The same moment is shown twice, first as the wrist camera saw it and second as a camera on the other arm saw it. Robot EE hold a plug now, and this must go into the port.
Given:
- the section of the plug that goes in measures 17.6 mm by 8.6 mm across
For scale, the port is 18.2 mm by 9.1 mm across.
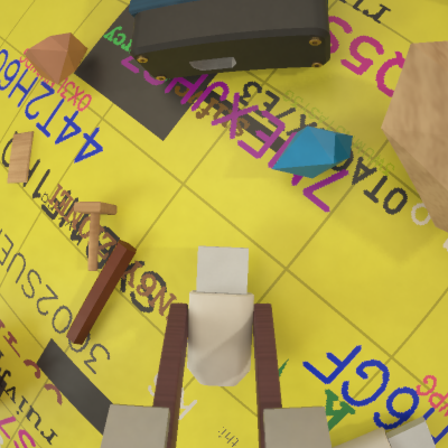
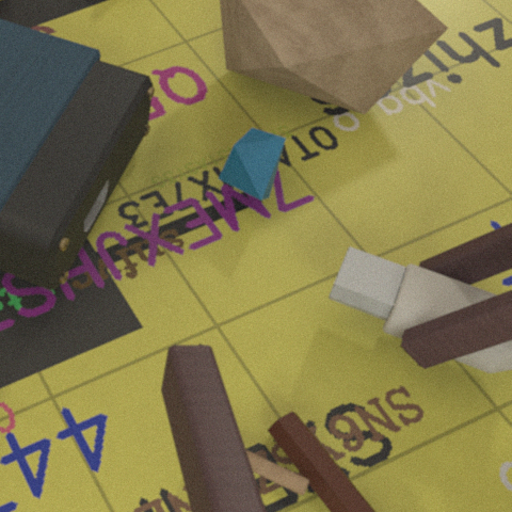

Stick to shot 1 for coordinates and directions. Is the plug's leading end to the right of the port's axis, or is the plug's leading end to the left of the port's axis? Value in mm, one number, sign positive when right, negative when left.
+5.6

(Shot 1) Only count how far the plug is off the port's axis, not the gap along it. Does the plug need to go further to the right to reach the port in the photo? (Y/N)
N

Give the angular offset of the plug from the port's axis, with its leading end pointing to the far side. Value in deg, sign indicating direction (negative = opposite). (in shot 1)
+1

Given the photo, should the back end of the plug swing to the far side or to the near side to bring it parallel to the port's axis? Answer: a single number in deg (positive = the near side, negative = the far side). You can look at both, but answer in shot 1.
-1

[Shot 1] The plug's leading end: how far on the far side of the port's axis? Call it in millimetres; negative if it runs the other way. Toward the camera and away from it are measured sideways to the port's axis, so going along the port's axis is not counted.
-3.7

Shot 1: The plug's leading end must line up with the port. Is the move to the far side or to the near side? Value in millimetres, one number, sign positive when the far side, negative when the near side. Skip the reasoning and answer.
+3.7

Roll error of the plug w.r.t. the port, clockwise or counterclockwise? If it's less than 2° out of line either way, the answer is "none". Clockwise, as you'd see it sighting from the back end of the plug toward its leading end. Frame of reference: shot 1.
clockwise
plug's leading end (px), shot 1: (223,247)
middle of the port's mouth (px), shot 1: (213,64)
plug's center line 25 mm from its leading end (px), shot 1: (220,316)
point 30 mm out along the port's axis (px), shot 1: (211,133)
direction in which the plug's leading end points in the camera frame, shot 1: [0.04, -1.00, 0.02]
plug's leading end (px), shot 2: (337,275)
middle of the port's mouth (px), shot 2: (96,208)
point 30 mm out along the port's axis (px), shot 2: (187,242)
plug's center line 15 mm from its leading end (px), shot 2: (390,295)
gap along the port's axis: 72.9 mm
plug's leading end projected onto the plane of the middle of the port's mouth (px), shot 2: (104,189)
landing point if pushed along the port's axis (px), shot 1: (228,60)

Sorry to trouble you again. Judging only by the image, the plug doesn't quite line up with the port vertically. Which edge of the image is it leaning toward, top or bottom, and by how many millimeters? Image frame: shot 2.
Top, 6.4 mm

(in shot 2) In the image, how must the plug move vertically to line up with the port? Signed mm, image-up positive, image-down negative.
-6.4 mm
